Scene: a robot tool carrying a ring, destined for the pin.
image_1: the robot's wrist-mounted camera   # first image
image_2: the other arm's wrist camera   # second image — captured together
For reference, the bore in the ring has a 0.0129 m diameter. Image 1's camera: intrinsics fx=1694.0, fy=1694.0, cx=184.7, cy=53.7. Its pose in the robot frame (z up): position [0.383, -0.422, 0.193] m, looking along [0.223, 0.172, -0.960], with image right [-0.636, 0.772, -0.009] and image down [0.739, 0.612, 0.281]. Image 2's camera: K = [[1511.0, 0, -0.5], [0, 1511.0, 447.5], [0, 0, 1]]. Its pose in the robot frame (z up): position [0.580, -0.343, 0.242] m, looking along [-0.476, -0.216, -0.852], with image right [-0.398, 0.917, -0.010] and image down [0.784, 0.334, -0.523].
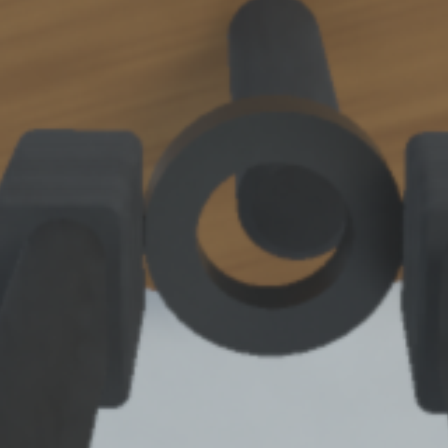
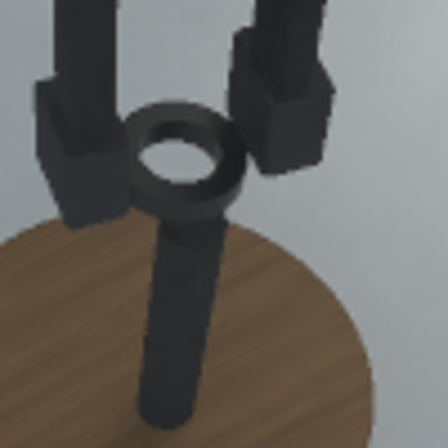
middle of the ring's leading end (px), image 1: (270, 215)
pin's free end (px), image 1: (299, 208)
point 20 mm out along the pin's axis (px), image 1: (313, 302)
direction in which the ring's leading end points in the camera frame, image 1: [-0.04, -0.28, 0.96]
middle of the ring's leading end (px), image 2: (176, 171)
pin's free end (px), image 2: (194, 215)
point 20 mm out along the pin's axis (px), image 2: (207, 129)
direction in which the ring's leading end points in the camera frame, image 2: [-0.03, 0.53, 0.84]
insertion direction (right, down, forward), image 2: [0.01, 0.52, 0.85]
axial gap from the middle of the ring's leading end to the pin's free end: 8.7 mm
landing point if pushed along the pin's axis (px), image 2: (171, 207)
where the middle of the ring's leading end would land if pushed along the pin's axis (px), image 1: (266, 179)
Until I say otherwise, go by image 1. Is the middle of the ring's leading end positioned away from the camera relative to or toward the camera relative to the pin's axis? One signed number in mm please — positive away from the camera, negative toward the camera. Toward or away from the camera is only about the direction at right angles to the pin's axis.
-3.1
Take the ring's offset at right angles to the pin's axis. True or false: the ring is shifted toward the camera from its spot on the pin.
True
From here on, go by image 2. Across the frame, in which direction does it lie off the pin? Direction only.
left
